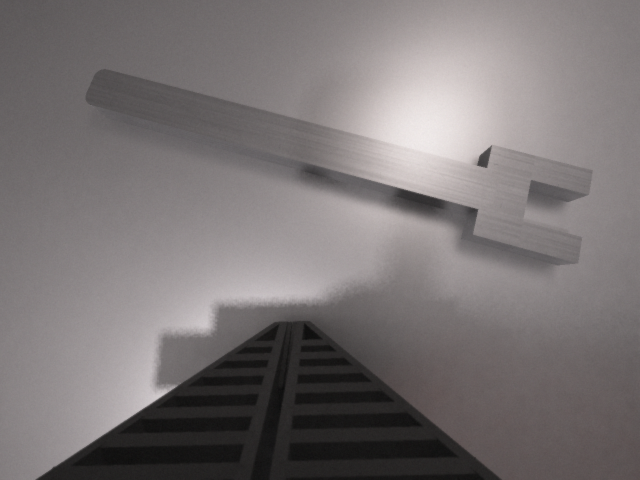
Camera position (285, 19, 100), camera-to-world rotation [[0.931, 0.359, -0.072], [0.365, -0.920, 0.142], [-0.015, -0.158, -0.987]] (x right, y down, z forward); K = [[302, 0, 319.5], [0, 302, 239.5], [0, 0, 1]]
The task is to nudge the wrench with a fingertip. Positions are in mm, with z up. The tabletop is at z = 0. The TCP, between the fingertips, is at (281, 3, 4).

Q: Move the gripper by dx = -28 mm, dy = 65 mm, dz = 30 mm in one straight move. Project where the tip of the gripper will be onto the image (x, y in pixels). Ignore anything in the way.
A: (275, 50)

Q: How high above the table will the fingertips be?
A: 34 mm

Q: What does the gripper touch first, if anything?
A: Nothing
